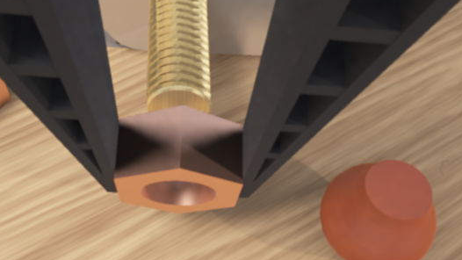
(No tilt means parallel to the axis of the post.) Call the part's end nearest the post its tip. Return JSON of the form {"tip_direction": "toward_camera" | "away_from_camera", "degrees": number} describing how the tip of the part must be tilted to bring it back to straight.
{"tip_direction": "away_from_camera", "degrees": 10.2}
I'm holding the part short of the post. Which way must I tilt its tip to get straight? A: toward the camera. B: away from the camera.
B
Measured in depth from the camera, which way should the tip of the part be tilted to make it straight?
Away from the camera
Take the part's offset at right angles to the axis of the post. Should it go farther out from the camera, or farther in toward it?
Farther out from the camera, 4.1 mm.
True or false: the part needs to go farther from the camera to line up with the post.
True
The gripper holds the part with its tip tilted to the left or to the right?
The tip is tilted to the right.
